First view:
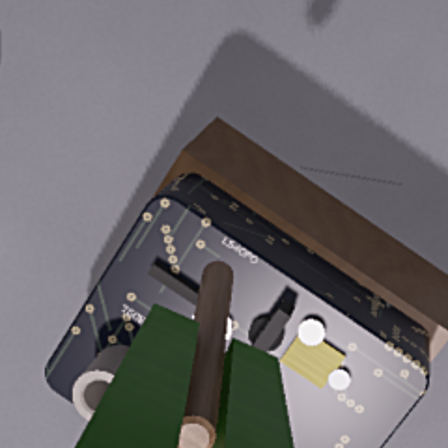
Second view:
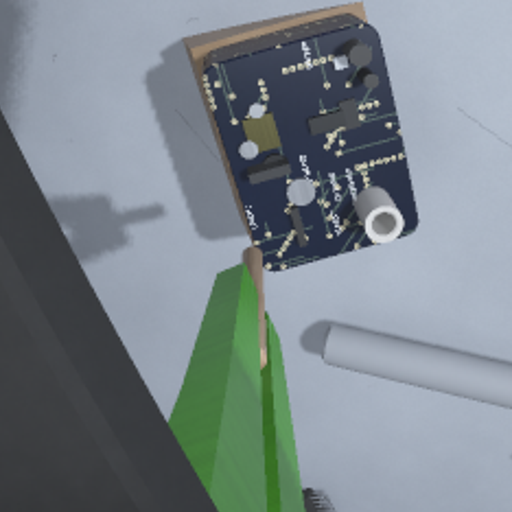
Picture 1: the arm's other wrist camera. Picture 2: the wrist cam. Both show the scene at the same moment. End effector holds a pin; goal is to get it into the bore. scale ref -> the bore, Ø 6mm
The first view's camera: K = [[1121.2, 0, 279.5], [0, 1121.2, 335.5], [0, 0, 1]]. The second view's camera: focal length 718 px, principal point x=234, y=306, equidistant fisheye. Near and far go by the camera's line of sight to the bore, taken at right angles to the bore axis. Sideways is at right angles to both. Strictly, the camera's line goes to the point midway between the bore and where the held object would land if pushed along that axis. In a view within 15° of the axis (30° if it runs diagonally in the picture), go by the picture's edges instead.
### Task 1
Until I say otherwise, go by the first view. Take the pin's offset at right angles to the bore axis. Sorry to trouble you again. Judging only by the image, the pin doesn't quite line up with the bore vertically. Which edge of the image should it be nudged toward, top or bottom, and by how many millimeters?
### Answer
Bottom, 24 mm
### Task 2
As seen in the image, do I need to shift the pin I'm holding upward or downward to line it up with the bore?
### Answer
downward
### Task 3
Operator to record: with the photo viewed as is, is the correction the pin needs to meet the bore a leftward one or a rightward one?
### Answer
Leftward
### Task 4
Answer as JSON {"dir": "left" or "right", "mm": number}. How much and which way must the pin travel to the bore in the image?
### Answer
{"dir": "left", "mm": 22}
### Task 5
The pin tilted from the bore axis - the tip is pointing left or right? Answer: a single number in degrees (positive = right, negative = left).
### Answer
-8
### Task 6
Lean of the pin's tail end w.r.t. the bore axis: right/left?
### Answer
Right
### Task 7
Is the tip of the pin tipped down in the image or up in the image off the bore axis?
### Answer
Up
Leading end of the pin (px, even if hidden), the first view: x=218, y=274
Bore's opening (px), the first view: x=100, y=397
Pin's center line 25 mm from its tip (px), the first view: x=208, y=337
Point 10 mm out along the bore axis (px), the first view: x=82, y=421
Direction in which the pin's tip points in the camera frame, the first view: [0.00, -0.38, 0.92]
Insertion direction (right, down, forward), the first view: [0.13, -0.32, 0.94]
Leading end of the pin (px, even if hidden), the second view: x=252, y=255
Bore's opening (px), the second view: x=384, y=224
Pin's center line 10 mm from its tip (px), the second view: x=252, y=270
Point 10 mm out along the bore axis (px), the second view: x=394, y=242
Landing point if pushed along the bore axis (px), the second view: x=250, y=242
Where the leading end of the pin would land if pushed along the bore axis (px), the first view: x=226, y=262
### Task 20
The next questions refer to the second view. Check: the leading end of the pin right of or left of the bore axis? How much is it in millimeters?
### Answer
31 mm left
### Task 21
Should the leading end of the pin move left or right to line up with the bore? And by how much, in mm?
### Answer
31 mm right
